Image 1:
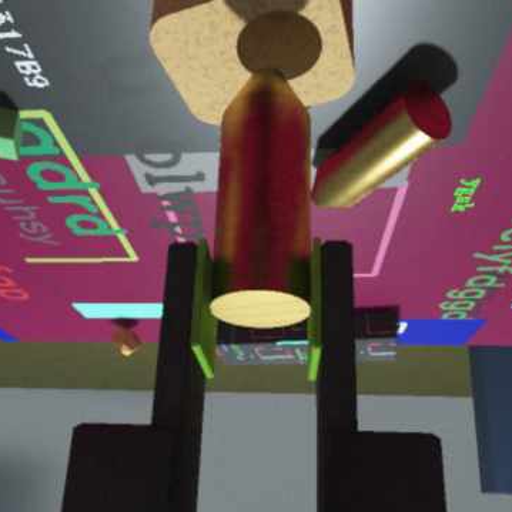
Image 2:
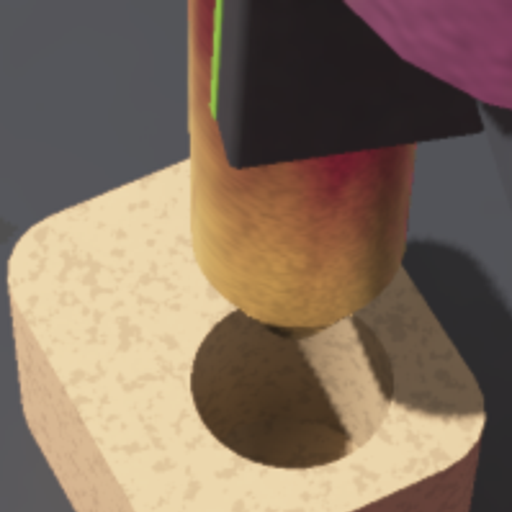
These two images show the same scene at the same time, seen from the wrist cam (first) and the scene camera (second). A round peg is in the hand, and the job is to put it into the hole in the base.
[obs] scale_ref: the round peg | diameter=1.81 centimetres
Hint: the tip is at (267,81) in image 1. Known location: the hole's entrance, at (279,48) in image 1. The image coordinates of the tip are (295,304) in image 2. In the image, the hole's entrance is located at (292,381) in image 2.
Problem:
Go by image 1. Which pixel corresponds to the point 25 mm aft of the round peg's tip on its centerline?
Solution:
(264,185)
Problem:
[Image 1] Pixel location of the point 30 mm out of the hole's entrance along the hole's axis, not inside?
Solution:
(276,168)
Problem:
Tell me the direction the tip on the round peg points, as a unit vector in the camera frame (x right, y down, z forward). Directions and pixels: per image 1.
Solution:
[0.04, -0.95, 0.30]
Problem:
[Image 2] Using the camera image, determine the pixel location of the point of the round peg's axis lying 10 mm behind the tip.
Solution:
(298,238)
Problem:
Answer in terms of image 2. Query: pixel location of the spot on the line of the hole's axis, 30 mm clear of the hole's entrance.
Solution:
(301,184)
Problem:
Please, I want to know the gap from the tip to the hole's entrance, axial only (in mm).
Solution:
9.0
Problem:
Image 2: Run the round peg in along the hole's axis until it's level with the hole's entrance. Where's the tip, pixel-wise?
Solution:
(292,359)
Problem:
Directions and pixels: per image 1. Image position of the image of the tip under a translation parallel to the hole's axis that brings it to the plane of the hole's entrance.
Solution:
(268,47)
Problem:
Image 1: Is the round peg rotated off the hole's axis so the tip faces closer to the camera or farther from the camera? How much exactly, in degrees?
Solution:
0 degrees
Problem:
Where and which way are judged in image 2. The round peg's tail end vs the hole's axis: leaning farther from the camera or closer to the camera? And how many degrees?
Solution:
0 degrees
